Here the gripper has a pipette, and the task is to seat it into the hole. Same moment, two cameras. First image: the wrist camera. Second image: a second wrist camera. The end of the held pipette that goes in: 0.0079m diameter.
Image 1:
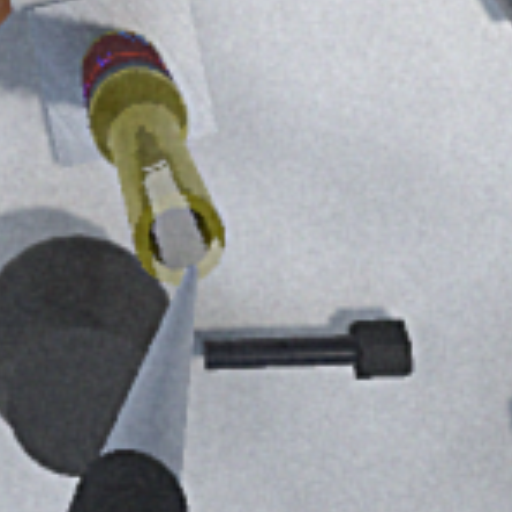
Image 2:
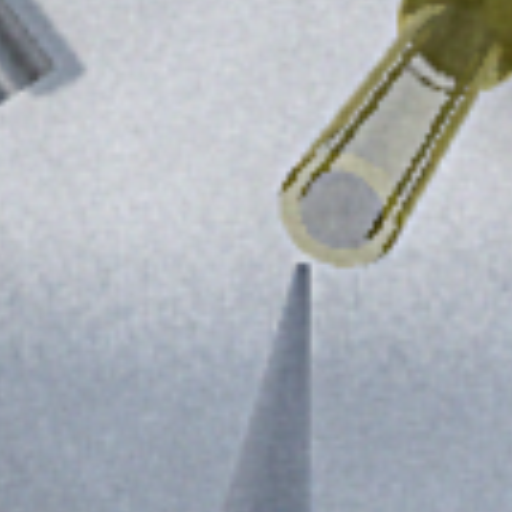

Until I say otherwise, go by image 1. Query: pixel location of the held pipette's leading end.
(192, 270)
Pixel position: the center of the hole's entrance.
(179, 238)
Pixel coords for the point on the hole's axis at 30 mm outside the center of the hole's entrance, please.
(210, 326)
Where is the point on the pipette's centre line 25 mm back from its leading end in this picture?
(171, 352)
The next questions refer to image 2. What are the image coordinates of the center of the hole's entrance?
(340, 210)
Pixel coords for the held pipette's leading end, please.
(302, 270)
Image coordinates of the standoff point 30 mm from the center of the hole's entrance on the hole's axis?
(249, 345)
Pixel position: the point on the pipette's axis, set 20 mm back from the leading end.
(288, 371)
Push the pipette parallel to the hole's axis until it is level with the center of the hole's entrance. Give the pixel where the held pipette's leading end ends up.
(340, 214)
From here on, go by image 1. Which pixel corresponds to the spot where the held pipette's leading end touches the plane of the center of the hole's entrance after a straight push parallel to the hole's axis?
(179, 235)
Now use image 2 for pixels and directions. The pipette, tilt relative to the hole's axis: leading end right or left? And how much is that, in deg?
13 deg left
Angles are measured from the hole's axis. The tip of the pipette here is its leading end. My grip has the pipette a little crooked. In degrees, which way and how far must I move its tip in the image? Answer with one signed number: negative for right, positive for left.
-13°
